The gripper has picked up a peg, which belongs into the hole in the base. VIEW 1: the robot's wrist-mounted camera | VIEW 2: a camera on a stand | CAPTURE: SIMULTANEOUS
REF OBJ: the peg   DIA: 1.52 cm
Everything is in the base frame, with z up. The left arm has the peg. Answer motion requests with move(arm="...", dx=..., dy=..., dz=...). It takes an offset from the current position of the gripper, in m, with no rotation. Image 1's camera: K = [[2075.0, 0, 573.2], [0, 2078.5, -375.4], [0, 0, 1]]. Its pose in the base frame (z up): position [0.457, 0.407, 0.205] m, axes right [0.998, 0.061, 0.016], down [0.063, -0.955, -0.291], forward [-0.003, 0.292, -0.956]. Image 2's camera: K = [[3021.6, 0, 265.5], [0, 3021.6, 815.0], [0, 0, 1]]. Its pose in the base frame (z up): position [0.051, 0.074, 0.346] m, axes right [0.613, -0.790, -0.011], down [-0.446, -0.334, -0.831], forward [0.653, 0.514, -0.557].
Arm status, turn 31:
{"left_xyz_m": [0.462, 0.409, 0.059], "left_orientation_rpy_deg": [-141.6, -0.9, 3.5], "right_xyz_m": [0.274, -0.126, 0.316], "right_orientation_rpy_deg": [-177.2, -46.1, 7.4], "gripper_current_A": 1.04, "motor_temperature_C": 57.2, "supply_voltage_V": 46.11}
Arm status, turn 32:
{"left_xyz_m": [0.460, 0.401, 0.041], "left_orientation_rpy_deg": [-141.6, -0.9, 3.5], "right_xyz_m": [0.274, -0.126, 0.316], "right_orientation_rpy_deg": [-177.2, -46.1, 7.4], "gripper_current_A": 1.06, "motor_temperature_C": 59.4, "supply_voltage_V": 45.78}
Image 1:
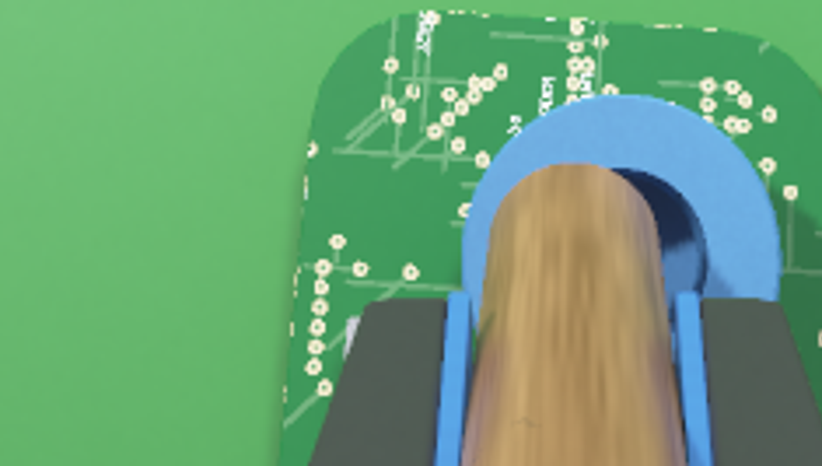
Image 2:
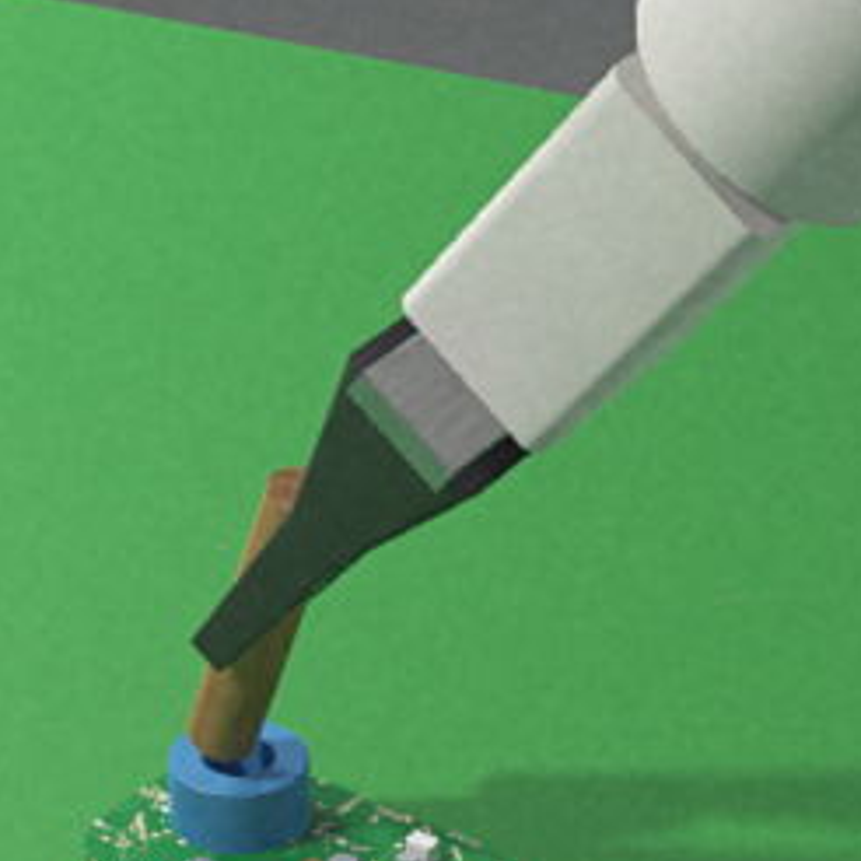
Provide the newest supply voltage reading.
45.78 V
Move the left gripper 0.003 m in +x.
move(arm="left", dx=0.003, dy=0.000, dz=0.000)
